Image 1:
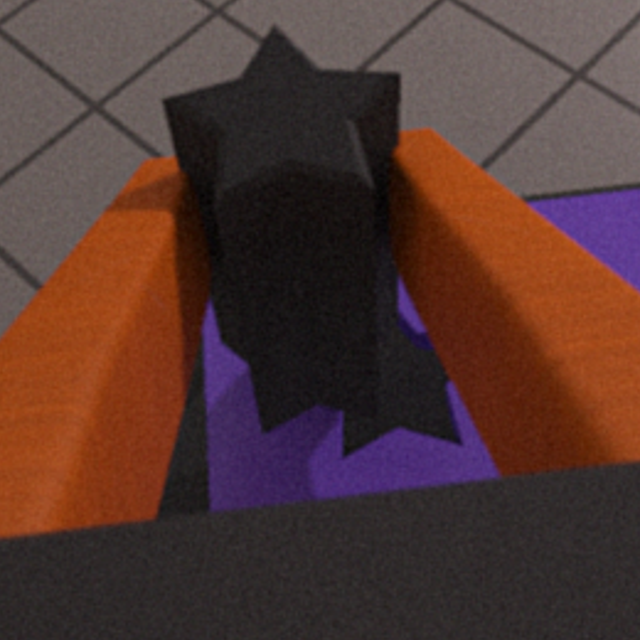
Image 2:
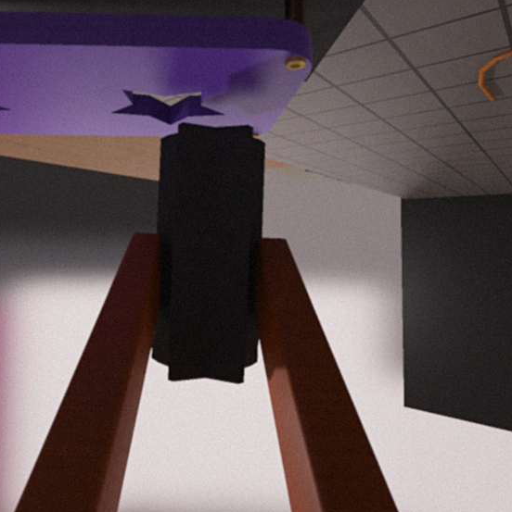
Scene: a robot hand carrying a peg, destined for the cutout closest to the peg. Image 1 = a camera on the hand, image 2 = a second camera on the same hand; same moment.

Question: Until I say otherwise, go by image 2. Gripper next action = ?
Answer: Shift the peg 15.2 mm left and 1.5 mm towards the camera. Then slide it straight in.
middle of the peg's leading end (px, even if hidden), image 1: [312, 360]
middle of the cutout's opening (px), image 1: [390, 375]
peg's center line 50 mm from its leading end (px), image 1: [296, 215]
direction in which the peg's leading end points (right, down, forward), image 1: [0.05, 0.58, 0.81]
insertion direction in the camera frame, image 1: [0.07, 0.56, 0.82]
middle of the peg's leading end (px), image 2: [213, 133]
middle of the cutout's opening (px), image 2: [167, 108]
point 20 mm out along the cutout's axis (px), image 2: [166, 169]
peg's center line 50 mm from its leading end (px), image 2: [207, 287]
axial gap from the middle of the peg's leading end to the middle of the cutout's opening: 7.7 mm
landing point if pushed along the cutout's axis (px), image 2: [214, 110]
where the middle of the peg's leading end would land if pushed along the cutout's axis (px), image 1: [315, 377]
